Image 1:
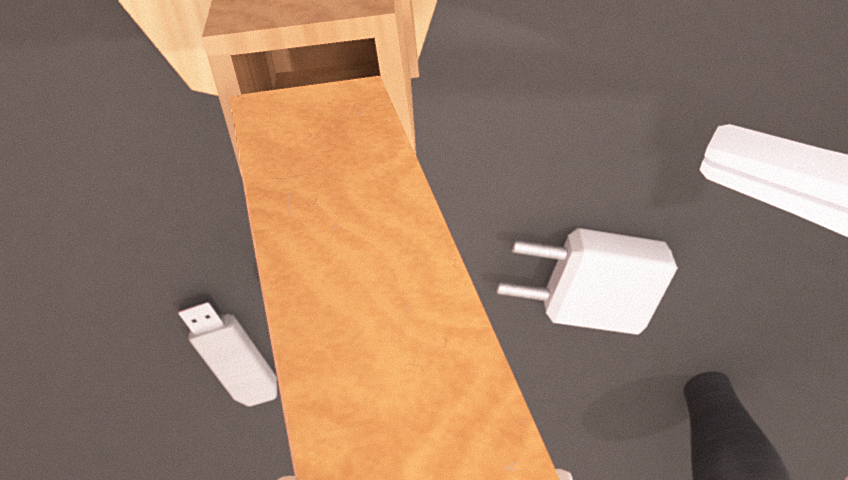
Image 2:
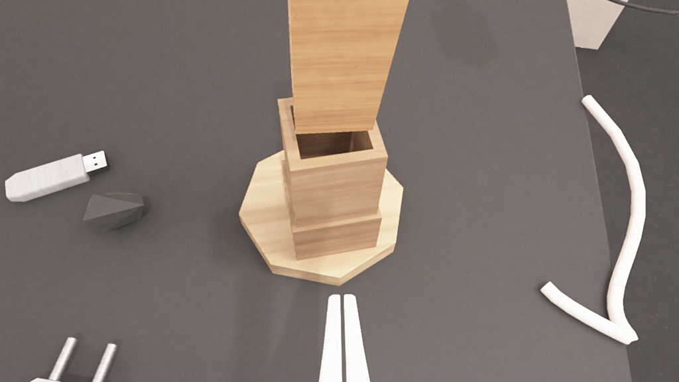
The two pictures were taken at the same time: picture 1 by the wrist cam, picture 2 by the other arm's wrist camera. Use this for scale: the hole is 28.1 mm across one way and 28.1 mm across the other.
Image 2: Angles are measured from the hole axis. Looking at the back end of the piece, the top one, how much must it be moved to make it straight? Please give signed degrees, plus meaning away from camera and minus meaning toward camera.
+11°

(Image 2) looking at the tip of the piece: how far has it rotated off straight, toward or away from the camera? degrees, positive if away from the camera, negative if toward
+11°

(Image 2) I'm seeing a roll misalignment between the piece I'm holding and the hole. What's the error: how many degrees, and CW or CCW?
6° CW

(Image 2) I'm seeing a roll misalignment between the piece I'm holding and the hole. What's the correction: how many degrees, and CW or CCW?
6° CCW

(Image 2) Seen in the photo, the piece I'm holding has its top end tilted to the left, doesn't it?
No

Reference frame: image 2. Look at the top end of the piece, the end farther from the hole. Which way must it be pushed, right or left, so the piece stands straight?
Left

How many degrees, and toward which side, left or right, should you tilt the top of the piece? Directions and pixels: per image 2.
3 degrees, left
